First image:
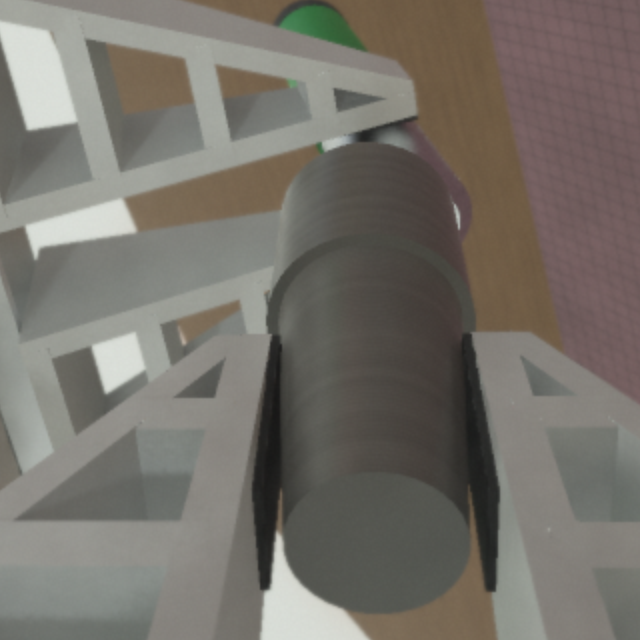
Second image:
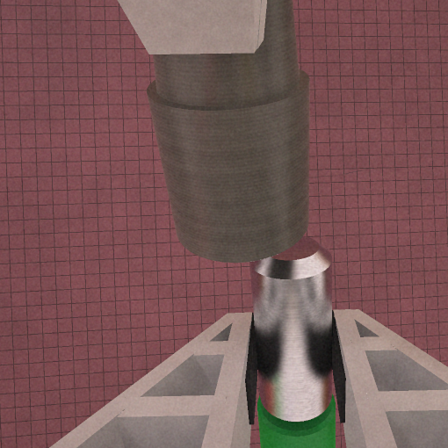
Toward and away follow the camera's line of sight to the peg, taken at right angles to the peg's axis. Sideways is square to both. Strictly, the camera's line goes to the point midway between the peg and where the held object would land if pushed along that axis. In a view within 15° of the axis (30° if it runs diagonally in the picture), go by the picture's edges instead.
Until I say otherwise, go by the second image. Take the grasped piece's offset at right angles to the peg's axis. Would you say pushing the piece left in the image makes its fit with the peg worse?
Yes
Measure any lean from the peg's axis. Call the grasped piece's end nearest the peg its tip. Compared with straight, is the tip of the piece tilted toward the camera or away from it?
The tip is tilted 12° away from the camera.
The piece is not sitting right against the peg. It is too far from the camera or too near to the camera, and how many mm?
Too near to the camera, by 6.5 mm.
